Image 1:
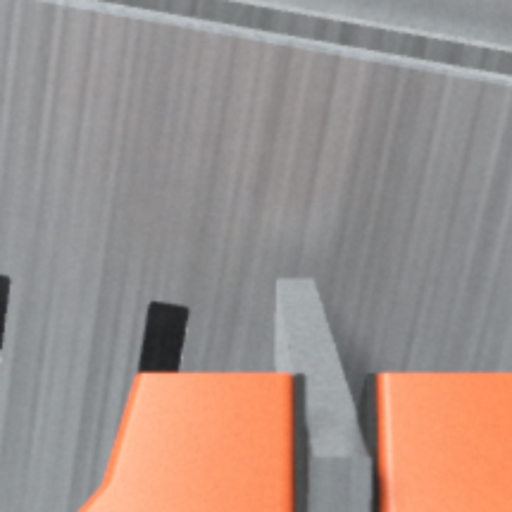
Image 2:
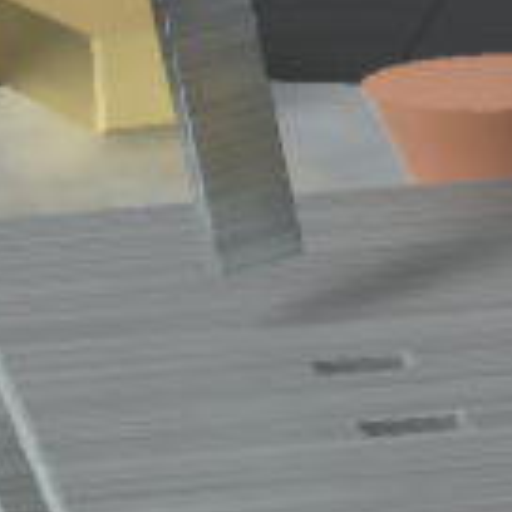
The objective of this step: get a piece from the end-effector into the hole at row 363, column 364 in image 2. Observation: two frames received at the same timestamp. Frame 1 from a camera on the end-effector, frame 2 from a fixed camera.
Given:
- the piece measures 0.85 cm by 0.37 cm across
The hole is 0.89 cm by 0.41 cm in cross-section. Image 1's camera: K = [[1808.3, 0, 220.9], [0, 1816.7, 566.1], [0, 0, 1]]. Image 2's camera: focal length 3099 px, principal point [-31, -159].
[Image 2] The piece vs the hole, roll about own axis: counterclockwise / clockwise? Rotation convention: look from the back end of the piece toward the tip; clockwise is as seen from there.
counterclockwise
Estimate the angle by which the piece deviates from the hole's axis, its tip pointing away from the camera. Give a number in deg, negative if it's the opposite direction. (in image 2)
+2
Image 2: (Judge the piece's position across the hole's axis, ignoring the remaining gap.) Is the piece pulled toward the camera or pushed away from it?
pushed
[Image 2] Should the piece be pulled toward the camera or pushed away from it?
pulled
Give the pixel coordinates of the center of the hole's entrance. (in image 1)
[162, 346]
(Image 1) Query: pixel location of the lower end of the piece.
[294, 323]
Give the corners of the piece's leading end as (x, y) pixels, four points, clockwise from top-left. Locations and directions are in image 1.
[275, 278], [314, 278], [313, 367], [275, 367]
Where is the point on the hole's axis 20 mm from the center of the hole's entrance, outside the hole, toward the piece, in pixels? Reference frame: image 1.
[151, 423]
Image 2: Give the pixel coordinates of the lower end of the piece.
[256, 262]
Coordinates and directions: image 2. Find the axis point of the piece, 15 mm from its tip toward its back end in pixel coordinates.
[223, 106]
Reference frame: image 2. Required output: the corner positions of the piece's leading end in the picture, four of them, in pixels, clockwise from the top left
[206, 270], [290, 245], [305, 253], [220, 279]
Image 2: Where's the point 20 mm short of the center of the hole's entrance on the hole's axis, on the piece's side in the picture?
[355, 141]
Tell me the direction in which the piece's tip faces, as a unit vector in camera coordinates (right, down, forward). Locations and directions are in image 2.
[0.21, 0.97, 0.14]
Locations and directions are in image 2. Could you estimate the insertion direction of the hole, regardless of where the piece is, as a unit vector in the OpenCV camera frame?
[0.05, 0.99, 0.12]
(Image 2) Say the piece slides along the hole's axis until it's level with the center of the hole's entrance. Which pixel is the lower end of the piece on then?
[259, 333]
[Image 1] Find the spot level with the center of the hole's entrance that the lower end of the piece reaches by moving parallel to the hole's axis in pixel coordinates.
[293, 300]
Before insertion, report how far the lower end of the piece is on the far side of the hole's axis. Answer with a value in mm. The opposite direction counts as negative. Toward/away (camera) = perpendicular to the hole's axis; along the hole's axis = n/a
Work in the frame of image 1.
-5.5
